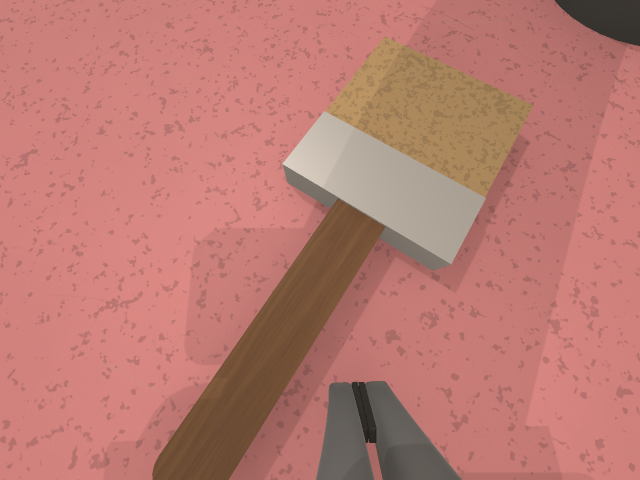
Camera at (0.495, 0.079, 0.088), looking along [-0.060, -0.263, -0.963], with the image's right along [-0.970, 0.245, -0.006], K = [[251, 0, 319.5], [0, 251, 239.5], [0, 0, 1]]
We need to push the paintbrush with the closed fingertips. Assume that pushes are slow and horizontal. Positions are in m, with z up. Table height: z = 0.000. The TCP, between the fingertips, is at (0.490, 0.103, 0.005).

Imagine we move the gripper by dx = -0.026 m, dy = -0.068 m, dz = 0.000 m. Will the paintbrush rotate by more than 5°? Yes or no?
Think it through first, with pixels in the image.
The push goes from (357, 387) to (373, 170).
In the image, it goes mostly up.
The center of mass is at (371, 198).
The push's line passes through the center of mass.
Pushing up, through the center of mass, slides it with almost no turn.
Answer: No

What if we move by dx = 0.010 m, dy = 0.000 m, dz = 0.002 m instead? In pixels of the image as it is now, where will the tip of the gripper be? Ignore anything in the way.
(325, 399)

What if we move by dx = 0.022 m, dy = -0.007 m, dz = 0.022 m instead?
(262, 413)

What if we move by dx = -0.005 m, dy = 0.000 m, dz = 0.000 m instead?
(374, 382)

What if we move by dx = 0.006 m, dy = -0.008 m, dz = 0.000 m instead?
(331, 365)
